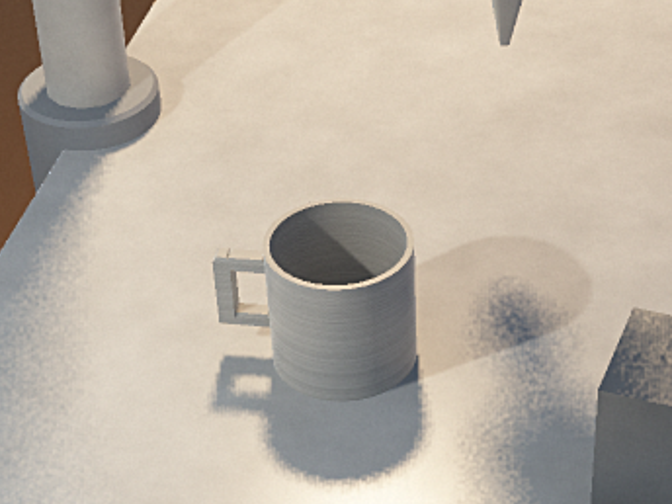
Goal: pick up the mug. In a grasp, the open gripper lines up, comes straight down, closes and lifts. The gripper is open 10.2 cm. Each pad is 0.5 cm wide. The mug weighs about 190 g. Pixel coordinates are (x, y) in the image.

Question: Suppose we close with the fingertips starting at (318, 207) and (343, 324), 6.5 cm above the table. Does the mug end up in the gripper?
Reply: Yes.
